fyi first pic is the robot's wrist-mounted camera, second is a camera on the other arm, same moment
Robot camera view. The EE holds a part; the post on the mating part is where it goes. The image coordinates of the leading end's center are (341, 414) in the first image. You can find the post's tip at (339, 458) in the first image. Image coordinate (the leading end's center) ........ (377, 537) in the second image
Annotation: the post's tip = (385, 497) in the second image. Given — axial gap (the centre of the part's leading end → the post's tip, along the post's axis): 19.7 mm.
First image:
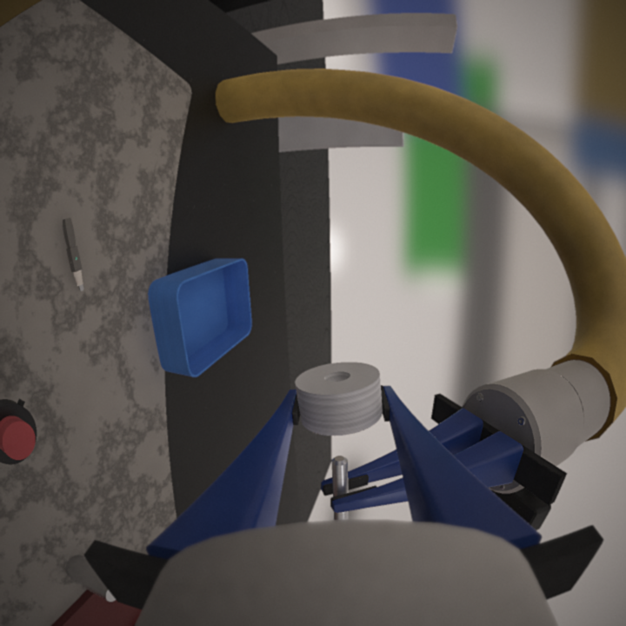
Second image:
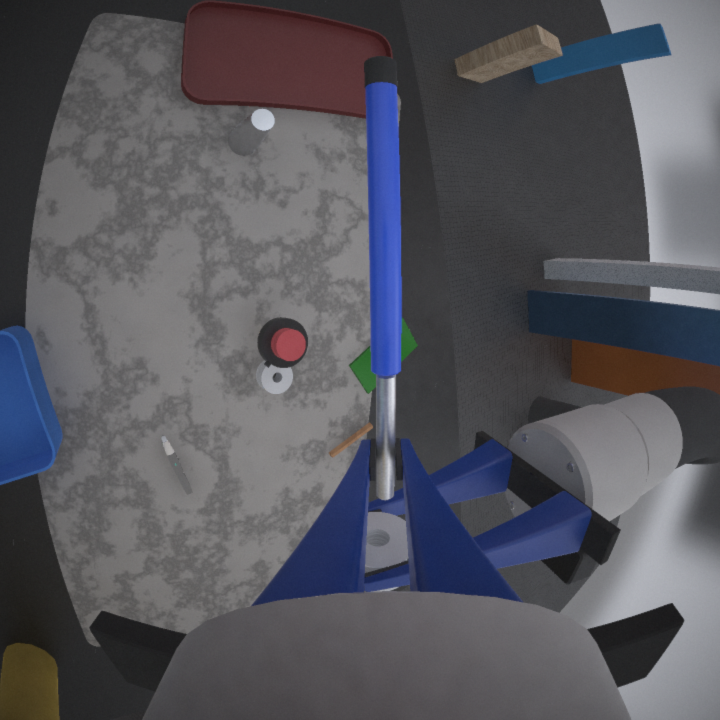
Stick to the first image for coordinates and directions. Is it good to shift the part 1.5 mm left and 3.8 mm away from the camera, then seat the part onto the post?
No. That move goes the wrong way. Tilt the part's tail end 4° right, pivoting on its leading end. Move the part 1.5 mm left and 3.8 mm toward the camera. Then slide it straight on.
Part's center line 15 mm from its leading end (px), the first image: (337, 381)
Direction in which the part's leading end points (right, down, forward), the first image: [0.13, 0.98, 0.18]
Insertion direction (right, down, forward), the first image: [0.06, 0.97, 0.21]
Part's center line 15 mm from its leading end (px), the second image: (375, 560)
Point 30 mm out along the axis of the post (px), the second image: (384, 550)
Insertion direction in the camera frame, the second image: [-0.02, -0.96, -0.29]
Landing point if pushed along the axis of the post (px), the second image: (377, 501)
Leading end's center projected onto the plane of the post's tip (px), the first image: (342, 453)
